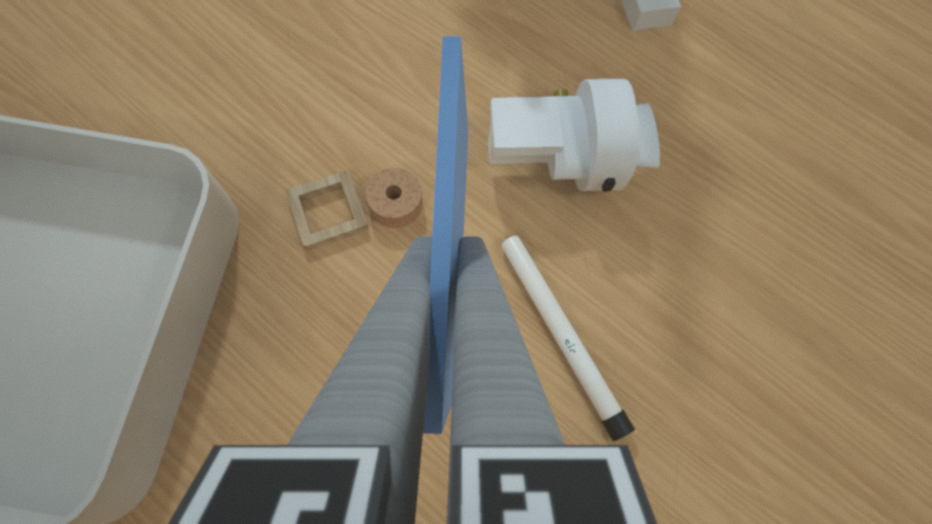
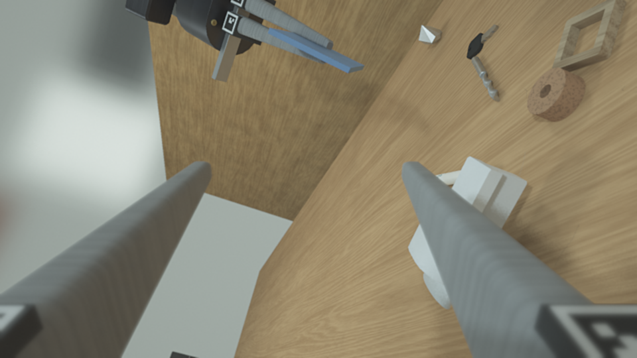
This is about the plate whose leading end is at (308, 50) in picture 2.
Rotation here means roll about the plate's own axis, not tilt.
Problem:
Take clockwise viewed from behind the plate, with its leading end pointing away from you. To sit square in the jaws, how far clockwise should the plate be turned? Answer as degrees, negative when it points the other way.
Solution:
2
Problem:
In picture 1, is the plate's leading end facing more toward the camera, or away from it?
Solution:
Away
